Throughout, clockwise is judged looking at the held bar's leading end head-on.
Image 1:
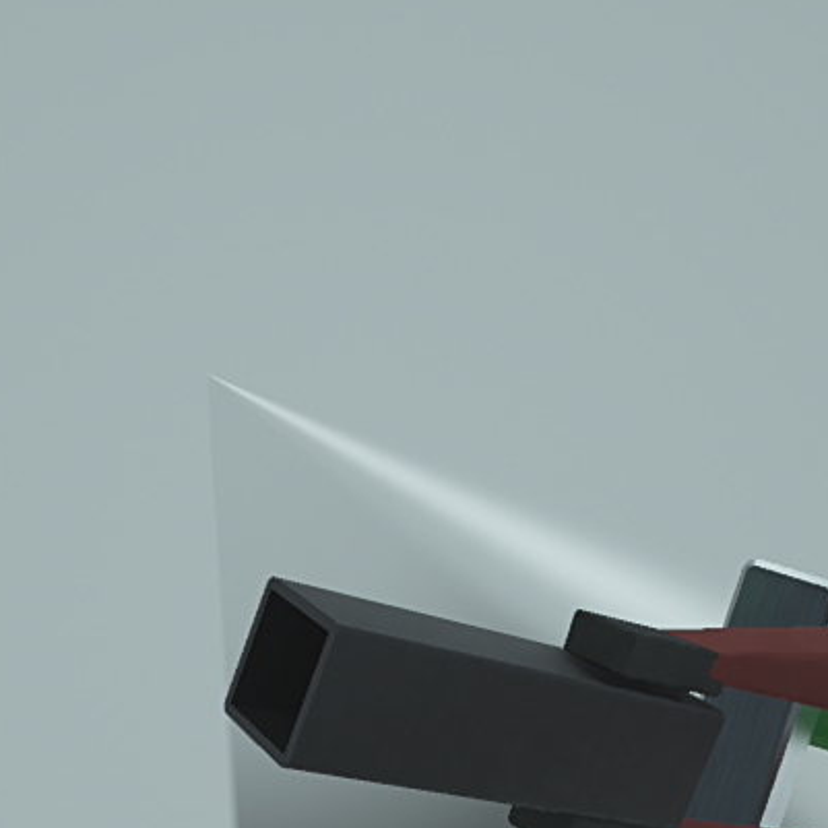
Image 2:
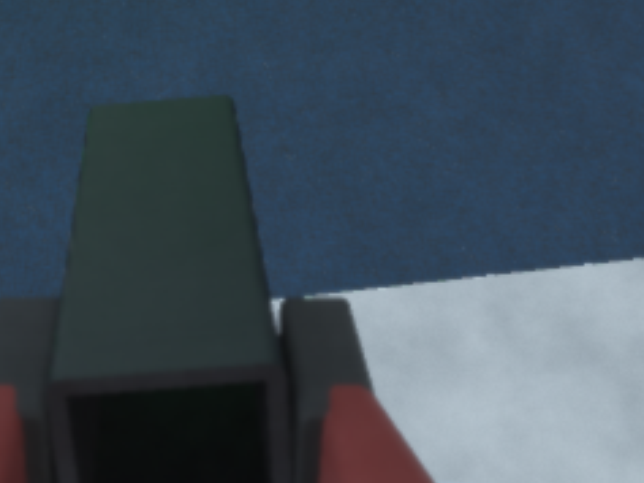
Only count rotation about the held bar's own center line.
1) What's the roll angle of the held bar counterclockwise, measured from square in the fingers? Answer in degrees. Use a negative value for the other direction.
-5
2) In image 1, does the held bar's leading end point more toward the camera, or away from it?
toward
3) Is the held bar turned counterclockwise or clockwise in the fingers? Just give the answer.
clockwise
